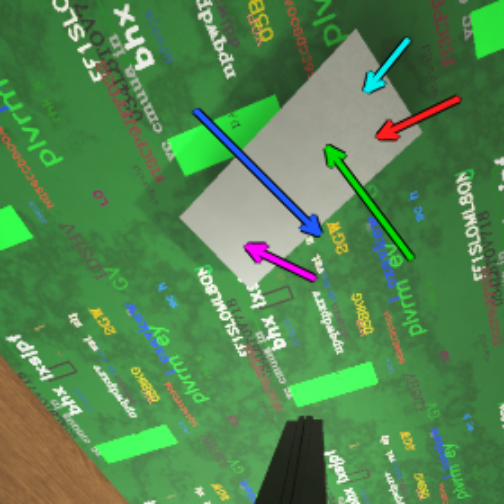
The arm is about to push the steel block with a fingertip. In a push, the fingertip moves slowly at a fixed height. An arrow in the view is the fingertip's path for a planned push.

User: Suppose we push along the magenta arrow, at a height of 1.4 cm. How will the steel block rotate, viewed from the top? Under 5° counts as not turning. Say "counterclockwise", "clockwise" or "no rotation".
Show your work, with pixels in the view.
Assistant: The push goes from [313, 277] to [248, 247].
In the view, it goes mostly left.
The center of mass is at [299, 177].
The push's line passes below the center of mass.
Pushing left, below the center of mass, turns it clockwise.
Answer: clockwise
